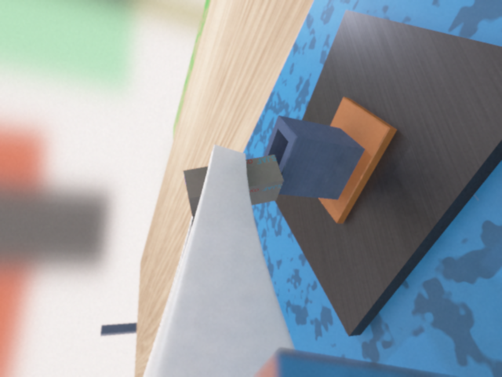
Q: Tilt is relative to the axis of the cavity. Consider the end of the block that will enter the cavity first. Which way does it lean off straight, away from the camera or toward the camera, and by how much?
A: Toward the camera, 9°

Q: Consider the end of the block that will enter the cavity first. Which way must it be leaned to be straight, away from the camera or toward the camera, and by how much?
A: Away from the camera, 9°

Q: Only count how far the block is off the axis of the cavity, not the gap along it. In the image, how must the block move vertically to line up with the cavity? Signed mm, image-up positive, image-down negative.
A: +9.1 mm

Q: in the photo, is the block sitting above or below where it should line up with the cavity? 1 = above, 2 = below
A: 2

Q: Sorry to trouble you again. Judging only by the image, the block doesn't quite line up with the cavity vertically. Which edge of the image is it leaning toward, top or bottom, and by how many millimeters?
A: Bottom, 9.1 mm

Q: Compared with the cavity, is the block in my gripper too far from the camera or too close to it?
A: It's too close to the camera.

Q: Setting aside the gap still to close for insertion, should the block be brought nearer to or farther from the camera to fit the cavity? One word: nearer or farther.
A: farther

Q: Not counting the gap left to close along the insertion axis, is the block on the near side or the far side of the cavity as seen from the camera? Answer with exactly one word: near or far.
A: near

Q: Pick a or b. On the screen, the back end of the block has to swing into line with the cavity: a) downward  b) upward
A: b

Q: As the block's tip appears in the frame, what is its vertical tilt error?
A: Tip tilted up
